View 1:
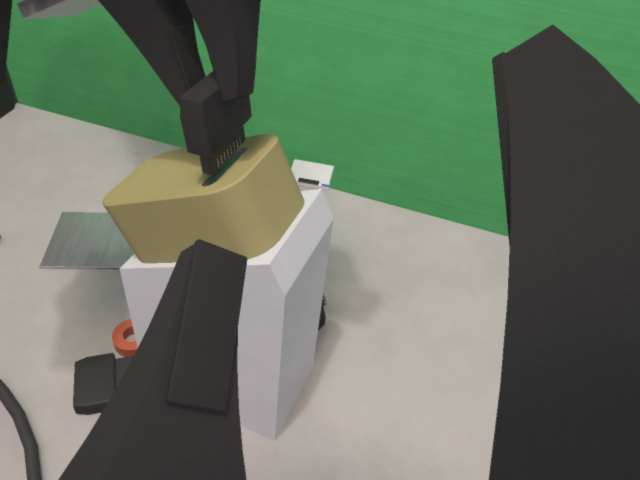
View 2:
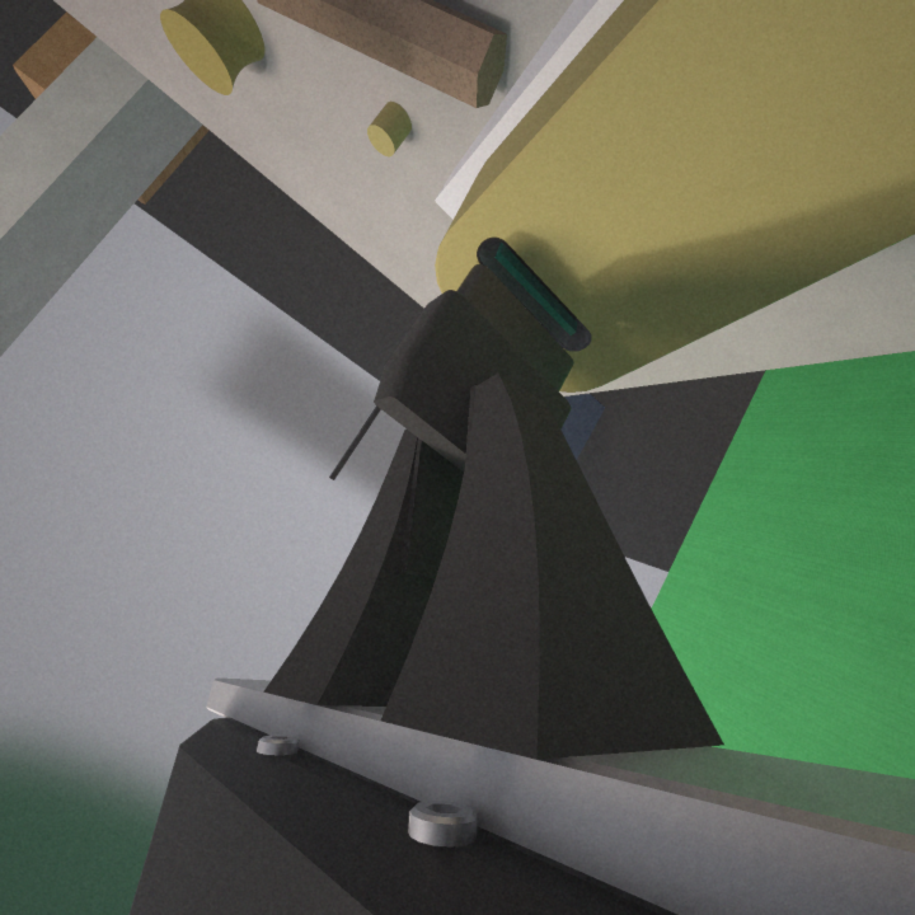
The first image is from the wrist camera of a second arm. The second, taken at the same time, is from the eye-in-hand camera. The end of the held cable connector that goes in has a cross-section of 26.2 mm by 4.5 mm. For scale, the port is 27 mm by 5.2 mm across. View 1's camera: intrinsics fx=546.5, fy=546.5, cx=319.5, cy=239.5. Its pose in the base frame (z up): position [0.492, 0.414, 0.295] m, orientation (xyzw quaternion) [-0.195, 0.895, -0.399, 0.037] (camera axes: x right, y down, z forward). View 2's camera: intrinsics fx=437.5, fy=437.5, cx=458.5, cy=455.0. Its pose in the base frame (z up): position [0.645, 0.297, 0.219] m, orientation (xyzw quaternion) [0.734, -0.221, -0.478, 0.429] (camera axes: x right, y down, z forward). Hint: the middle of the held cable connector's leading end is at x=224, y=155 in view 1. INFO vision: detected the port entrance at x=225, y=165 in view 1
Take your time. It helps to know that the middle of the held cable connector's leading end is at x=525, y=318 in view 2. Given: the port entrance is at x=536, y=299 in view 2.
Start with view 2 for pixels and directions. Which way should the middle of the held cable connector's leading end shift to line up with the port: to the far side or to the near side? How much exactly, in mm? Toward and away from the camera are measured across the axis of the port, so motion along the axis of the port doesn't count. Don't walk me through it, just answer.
near side, 1.5 mm
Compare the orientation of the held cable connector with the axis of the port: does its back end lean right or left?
left
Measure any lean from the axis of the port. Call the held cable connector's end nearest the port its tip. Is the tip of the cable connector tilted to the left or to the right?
The tip is tilted to the right.
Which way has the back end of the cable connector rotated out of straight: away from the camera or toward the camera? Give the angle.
Away from the camera, 16°
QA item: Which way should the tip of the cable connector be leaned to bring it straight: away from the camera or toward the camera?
The tip should be leaned 16° away from the camera.
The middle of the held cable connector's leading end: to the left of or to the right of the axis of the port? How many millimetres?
left, 1.0 mm
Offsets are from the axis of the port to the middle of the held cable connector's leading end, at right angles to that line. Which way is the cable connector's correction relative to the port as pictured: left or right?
Right
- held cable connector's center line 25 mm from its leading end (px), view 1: x=214, y=92
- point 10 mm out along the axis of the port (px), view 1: x=213, y=142
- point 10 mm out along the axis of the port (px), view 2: x=527, y=334
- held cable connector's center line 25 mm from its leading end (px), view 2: x=458, y=431
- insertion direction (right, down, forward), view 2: [0.25, -0.79, 0.56]
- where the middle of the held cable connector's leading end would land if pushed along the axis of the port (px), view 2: x=529, y=305
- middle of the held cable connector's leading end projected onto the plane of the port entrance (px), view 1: x=229, y=165
